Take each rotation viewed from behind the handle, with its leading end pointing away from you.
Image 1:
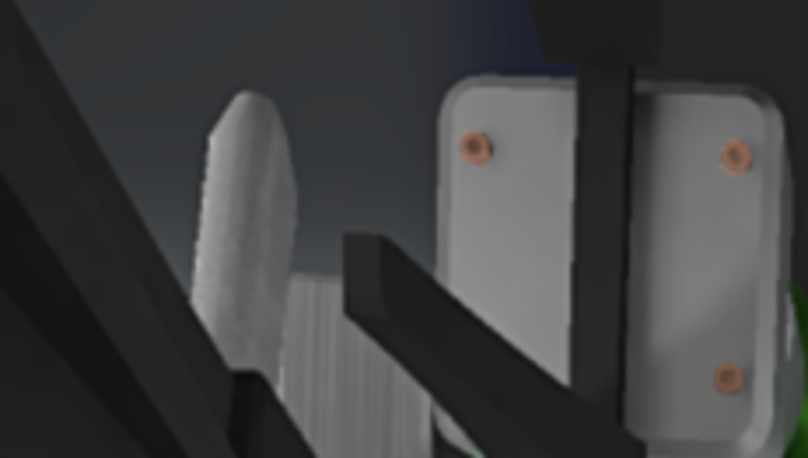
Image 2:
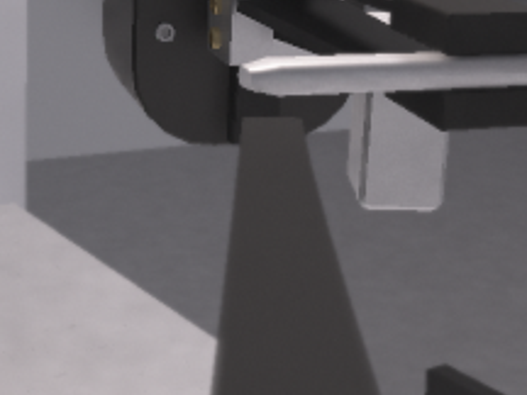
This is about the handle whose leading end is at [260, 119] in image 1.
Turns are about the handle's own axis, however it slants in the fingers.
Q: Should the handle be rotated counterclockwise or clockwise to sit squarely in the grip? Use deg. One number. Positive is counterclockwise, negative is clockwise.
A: 5
